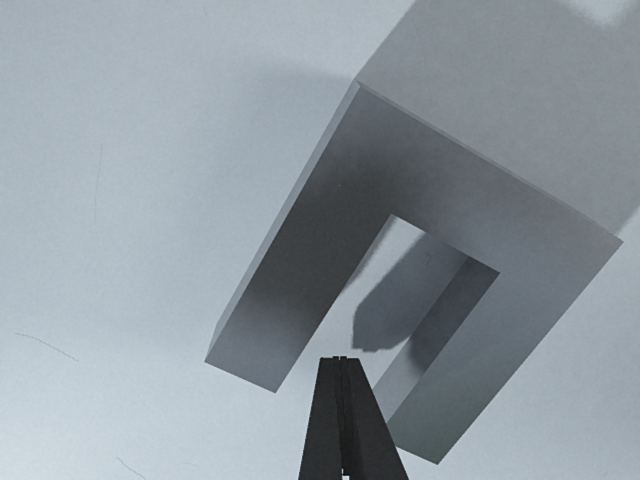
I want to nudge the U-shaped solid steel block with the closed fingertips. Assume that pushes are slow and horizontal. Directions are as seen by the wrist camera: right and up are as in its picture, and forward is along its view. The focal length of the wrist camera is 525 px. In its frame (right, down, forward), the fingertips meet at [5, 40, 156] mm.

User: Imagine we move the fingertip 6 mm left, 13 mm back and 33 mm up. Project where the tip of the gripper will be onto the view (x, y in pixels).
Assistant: [316, 268]

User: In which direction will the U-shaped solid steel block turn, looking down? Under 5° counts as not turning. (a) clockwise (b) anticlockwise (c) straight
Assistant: a

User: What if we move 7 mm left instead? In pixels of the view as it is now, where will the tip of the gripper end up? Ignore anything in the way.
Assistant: [314, 375]
